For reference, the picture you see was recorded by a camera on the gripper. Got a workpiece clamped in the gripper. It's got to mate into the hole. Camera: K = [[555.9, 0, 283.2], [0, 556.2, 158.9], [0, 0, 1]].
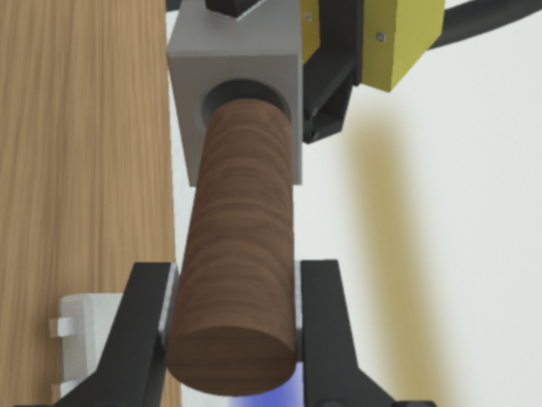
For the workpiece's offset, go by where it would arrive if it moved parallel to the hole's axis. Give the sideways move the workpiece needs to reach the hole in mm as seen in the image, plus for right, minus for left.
-2.6 mm
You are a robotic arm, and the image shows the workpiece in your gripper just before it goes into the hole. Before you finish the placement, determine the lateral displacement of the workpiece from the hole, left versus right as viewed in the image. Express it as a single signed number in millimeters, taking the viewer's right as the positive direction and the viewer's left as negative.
+2.6 mm
